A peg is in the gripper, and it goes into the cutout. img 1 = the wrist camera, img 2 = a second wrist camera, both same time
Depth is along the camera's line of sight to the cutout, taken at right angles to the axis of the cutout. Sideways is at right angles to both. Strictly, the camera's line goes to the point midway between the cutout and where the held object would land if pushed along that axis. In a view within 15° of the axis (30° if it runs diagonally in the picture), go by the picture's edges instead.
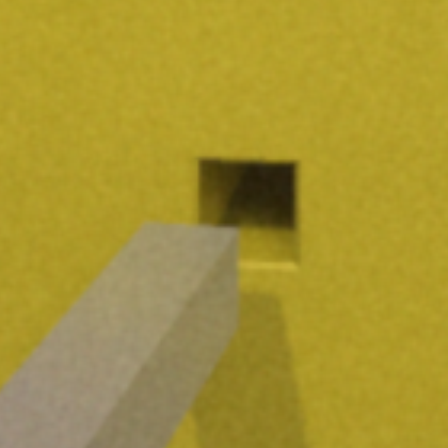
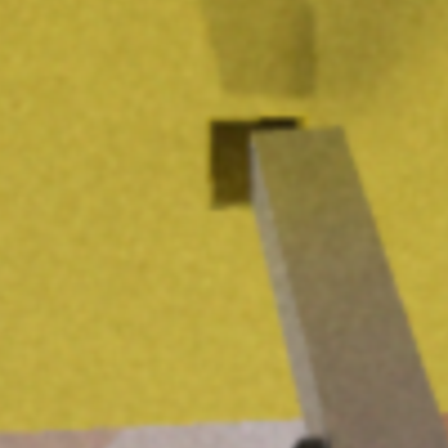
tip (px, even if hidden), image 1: (192, 271)
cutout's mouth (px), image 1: (246, 213)
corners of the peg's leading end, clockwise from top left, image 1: (150, 225), (235, 230), (235, 319), (150, 312)
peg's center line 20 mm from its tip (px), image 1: (124, 367)
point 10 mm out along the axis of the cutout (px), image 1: (227, 251)
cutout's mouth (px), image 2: (258, 162)
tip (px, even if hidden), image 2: (297, 168)
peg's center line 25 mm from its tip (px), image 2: (331, 288)
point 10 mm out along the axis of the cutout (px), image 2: (261, 206)
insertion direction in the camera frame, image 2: [-0.09, -0.42, 0.91]
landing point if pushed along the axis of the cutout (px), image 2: (293, 135)
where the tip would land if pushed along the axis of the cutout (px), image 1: (208, 241)

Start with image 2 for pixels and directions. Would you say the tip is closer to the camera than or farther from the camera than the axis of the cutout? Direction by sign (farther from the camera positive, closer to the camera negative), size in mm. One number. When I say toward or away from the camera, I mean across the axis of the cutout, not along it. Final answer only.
-3

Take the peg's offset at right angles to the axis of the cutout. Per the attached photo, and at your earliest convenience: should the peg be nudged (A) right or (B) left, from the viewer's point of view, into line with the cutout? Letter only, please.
B

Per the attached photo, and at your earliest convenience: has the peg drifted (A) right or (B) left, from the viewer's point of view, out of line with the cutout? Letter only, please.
A

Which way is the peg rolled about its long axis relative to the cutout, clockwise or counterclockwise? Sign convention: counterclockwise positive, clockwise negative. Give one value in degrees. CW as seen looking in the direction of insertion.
0

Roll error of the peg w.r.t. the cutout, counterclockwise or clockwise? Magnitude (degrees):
0°

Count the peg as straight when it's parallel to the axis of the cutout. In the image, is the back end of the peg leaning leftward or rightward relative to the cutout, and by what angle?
Rightward, 4°

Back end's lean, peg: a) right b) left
a

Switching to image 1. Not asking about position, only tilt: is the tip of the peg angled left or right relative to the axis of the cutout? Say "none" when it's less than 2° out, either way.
right

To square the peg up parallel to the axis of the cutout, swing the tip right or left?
left
